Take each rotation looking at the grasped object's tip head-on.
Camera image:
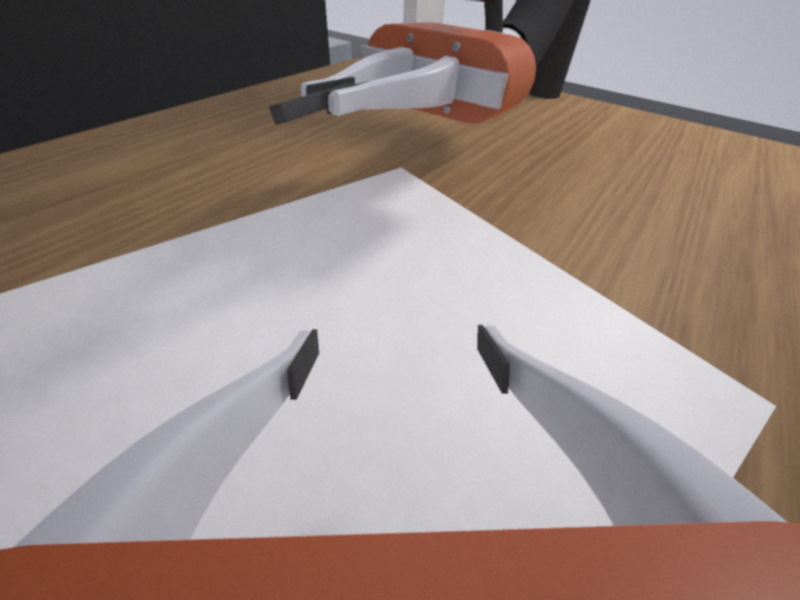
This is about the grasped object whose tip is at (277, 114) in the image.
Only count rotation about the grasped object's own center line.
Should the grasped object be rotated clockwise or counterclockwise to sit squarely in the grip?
clockwise

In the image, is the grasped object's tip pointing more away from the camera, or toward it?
toward
